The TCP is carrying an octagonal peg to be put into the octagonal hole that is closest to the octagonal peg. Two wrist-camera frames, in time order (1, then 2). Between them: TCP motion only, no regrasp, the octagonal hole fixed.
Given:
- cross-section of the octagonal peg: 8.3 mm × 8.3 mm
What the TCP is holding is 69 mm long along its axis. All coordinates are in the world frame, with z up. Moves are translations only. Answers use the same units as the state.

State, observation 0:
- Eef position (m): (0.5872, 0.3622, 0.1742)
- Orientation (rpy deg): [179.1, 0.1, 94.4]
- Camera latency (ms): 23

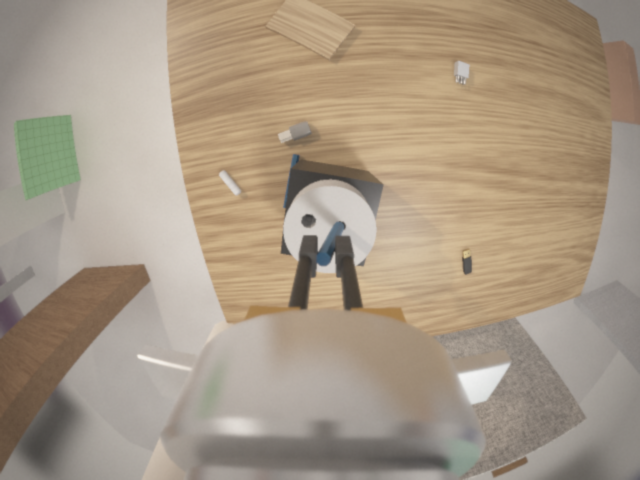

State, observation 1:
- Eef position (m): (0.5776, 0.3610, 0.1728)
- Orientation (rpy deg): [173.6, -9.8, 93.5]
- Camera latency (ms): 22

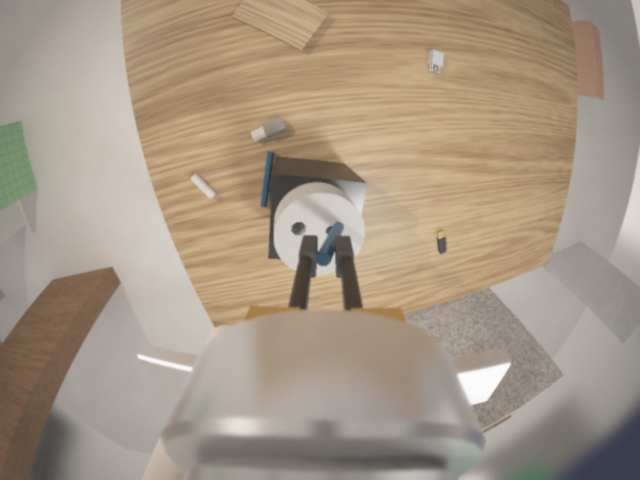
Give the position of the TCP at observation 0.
(0.5872, 0.3622, 0.1742)
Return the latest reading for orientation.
[173.6, -9.8, 93.5]
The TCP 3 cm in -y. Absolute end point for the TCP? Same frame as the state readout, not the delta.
(0.5776, 0.3310, 0.1728)
